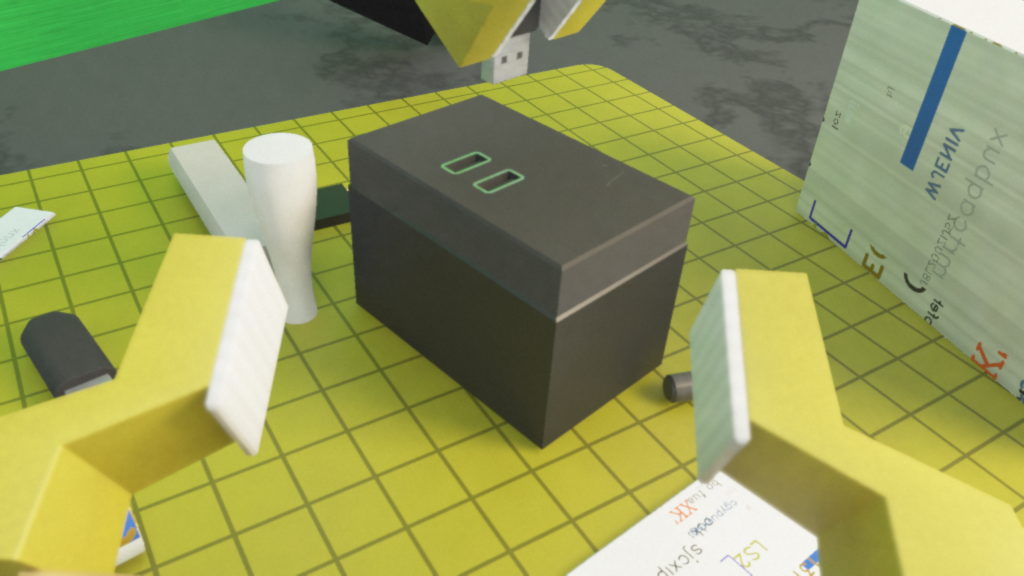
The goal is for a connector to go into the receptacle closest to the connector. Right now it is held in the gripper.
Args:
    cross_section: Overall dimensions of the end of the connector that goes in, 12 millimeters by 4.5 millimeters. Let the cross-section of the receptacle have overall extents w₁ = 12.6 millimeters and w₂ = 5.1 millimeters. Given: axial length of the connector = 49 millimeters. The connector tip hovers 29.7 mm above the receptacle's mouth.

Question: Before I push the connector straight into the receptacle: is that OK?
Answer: Yes. It's lined up and straight, so push it straight in.

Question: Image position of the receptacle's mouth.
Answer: (498,181)

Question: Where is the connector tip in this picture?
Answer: (504,76)

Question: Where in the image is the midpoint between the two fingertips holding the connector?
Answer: (501,16)

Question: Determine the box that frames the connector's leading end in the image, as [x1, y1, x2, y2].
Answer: [480, 68, 527, 85]

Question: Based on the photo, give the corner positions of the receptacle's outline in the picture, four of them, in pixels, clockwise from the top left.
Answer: (475,184), (509,170), (521,177), (488,192)

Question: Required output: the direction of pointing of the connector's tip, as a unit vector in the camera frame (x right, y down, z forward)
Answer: [-0.06, 0.81, 0.59]

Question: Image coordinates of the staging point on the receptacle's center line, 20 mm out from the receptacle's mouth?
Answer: (502,112)

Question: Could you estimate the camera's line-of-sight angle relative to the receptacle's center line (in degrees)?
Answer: 61°

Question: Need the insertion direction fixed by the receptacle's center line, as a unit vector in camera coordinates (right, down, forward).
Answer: [-0.05, 0.80, 0.59]

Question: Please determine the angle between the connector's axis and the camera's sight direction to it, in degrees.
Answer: 68°

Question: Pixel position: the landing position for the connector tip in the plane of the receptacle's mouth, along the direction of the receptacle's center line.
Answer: (498,181)
